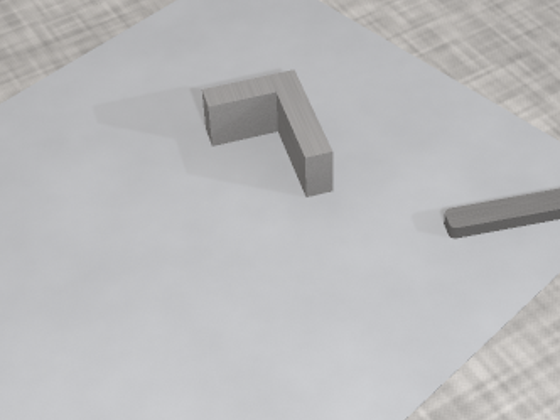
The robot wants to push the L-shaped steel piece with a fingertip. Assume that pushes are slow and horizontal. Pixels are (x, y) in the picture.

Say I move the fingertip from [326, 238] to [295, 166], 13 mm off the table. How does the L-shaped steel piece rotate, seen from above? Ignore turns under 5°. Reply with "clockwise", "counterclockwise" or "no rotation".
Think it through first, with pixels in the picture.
In the picture, it goes mostly up.
The center of mass is at [278, 124].
The push's line passes through the center of mass.
Pushing up, through the center of mass, slides it with almost no turn.
Answer: no rotation
